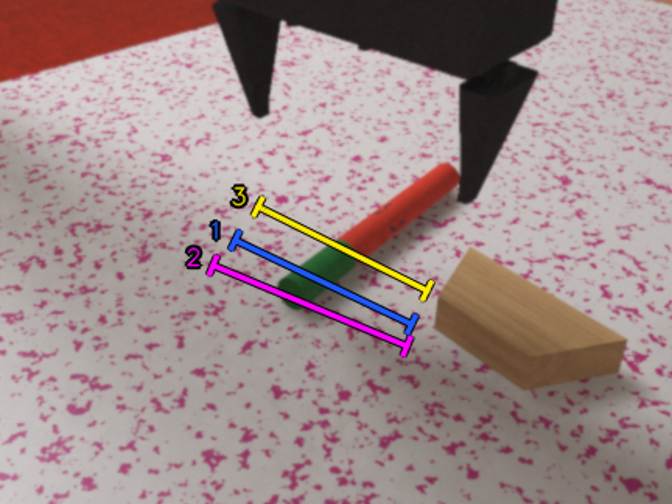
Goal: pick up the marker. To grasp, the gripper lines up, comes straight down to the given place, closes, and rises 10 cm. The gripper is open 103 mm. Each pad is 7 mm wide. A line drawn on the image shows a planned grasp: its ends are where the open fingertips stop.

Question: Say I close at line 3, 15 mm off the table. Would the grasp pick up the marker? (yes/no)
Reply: no
